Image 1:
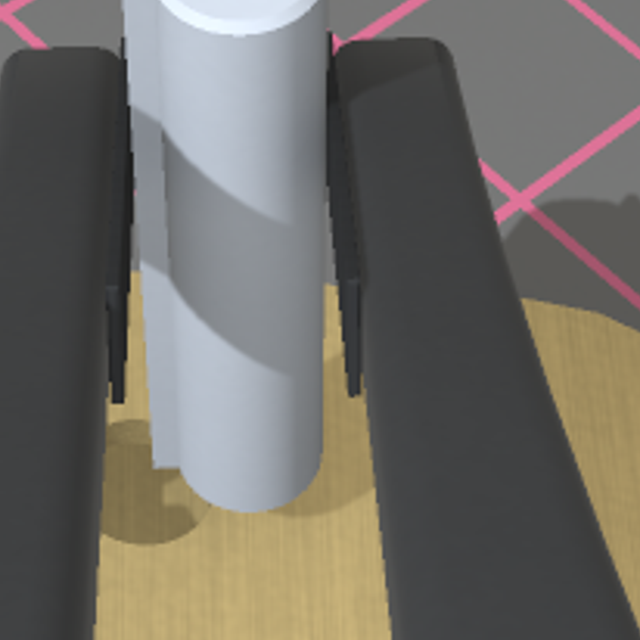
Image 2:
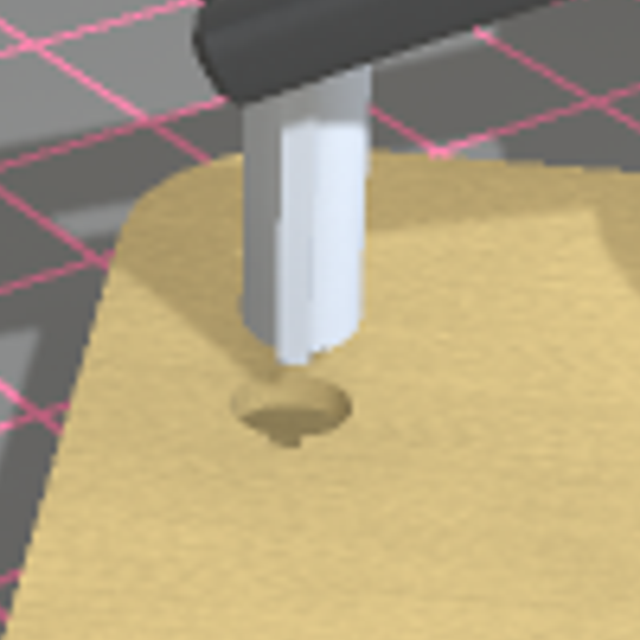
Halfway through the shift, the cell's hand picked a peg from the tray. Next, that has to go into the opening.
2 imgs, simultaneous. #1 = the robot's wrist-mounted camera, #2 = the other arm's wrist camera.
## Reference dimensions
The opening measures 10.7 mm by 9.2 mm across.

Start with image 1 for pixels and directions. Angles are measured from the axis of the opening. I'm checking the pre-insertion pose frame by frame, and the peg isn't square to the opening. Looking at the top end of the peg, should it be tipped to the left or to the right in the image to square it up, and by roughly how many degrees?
To the right, about 9°

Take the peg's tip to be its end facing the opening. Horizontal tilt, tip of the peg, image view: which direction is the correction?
Left

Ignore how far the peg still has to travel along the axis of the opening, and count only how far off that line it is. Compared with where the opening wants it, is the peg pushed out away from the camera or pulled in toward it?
Pushed out

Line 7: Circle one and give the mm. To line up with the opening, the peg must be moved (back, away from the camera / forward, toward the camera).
Forward, toward the camera, 1 mm

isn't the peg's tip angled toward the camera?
no

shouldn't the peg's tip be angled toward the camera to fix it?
yes

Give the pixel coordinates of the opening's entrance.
(141, 481)

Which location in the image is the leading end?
(249, 454)

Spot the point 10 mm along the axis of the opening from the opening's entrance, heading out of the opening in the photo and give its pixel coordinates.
(161, 389)

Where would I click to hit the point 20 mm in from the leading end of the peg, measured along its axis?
(245, 261)

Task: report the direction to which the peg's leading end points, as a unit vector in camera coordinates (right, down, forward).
[0.01, 0.67, 0.74]

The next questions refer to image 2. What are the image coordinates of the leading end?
(300, 319)

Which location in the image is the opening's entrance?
(291, 405)

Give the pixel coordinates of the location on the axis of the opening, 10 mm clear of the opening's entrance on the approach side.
(294, 283)

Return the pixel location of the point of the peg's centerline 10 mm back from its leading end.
(303, 208)

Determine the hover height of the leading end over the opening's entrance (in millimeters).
4

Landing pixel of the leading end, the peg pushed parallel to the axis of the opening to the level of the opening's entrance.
(299, 363)

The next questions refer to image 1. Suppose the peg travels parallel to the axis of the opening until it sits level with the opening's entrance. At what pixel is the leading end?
(241, 486)

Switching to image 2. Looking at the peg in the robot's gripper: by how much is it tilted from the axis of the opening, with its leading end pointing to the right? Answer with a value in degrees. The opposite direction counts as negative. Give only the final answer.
0
